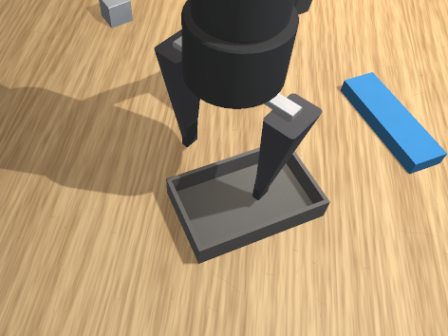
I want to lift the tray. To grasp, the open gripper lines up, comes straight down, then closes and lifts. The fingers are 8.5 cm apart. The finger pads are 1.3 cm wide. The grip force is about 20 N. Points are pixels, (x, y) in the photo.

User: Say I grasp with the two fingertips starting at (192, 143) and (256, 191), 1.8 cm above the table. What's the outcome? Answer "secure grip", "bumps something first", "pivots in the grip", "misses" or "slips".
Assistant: secure grip
